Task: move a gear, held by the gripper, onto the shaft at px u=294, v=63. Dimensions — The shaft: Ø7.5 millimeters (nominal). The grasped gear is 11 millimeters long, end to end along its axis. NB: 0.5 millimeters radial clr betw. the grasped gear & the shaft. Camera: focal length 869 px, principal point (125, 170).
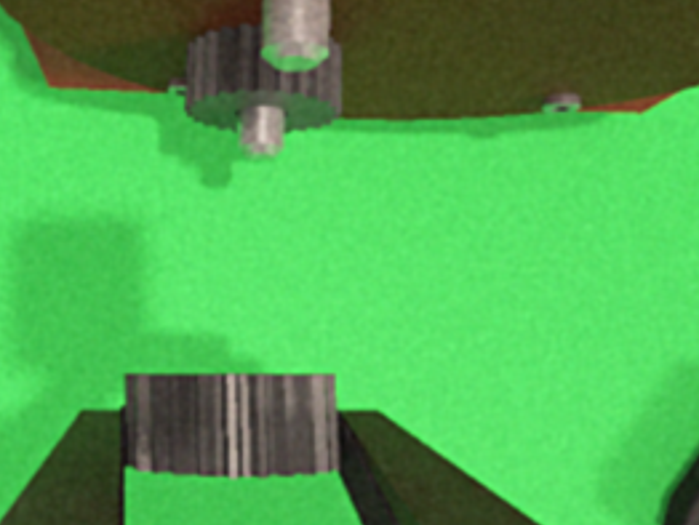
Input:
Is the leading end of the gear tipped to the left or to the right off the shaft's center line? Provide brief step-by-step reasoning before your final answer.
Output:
Leading end at (228, 373)
10 mm back along its center line: (230, 459)
If it were straight, that would be at (225, 458)
The difference has a component of 5.5 px to the right
At about 8.41 px/mm, that's 5.5 / 8.41 = 0.7 mm
Its tail end leans asin(0.7 / 10) = 4° that way, so its leading end points to the left
So: left
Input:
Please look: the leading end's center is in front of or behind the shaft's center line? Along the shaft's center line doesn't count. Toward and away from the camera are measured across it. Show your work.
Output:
Leading end at (228, 373), shaft at (294, 63)
Gap along the axis ≈ 35.0 mm
Pushed straight on, it lands at (238, 101)
Its miss has a component of 38.2 px away from the viewer
Scale that way ≈ 2.64 px/mm
Offset = 38.2 / 2.64 = 14.5 mm
So: behind
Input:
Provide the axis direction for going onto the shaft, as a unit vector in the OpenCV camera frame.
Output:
[0.07, -0.97, 0.22]
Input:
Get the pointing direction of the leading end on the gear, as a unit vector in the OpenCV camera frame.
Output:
[0.00, -0.97, 0.22]
